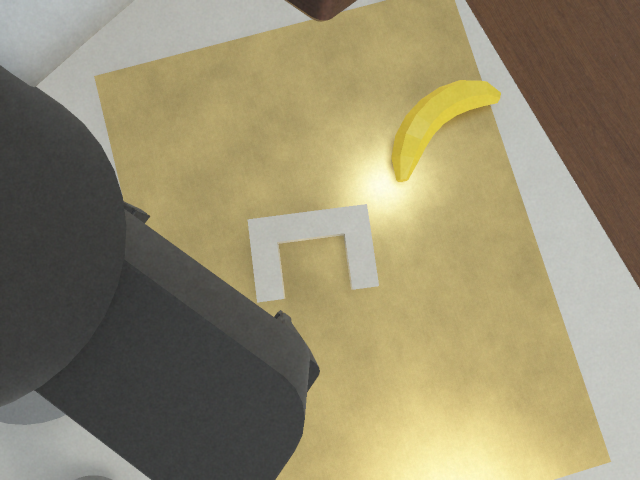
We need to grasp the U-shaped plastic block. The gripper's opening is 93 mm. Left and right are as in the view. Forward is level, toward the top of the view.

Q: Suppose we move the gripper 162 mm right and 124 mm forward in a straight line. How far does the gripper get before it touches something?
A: All the way
